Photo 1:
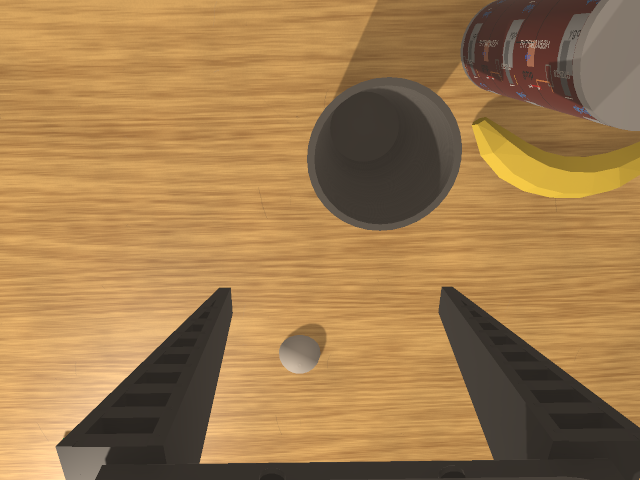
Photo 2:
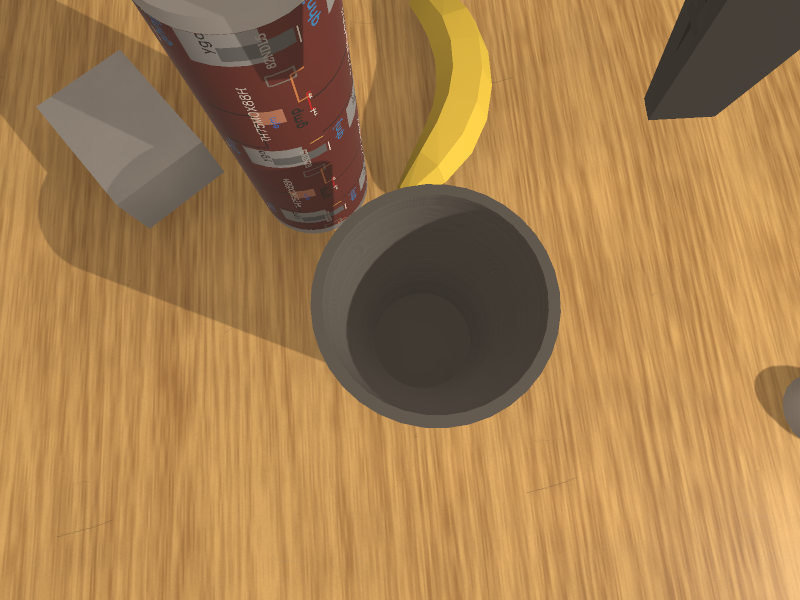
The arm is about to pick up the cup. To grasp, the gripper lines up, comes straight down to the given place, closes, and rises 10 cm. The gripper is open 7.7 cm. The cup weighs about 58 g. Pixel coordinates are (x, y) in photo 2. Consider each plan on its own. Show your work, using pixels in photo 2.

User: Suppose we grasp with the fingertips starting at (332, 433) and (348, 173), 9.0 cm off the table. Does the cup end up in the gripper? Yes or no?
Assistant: Way in: clear.
Between the pads: nothing. They close 0.2 cm short of it.
Answer: No

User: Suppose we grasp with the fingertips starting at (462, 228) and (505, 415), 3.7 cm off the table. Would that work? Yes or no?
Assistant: Way in: clear.
The fingers overlap it by 5.1 cm from their tips.
Width at the pads: 6.7 cm
Once gripped, the pads press on it about 20° from head-on.
Weight: about 58 g
Center of mass: (426, 325), 2.4 cm horizontally from the middle of where it's gripped
The pads can hold that.
Answer: Yes

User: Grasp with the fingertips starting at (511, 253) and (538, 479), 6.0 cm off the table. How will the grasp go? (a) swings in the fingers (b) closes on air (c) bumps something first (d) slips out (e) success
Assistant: Way in: a finger hits the cup at (512, 213).
Answer: c

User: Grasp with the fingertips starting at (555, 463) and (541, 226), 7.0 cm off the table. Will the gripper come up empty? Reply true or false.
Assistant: Way in: clear.
The fingers overlap it by 1.7 cm from their tips.
They meet a corner or a slope.
That's too steep for friction to hold.
Answer: true

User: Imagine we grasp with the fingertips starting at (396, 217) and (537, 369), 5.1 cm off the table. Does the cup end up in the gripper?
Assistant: Way in: clear.
The fingers overlap it by 3.6 cm from their tips.
Width at the pads: 6.9 cm
Once gripped, the pads press on it about 10° from head-on.
Weight: about 58 g
Center of mass: (426, 325), 1.8 cm horizontally from the middle of where it's gripped
The pads can hold that.
Answer: Yes

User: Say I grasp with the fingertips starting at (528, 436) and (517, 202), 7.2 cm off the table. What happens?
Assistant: Way in: clear.
The fingers overlap it by 1.6 cm from their tips.
They meet a corner or a slope.
That's too steep for friction to hold.
Answer: It slips out as the fingers close.

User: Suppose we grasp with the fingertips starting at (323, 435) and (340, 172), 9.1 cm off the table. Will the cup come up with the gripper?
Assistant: Way in: clear.
Between the pads: nothing. They close 0.3 cm short of it.
Answer: No.

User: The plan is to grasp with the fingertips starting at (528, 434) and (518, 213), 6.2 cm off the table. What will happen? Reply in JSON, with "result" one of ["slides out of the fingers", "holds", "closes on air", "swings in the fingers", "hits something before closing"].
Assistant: Way in: clear.
The fingers overlap it by 2.5 cm from their tips.
They meet a corner or a slope.
That's too steep for friction to hold.
Answer: {"result": "slides out of the fingers"}
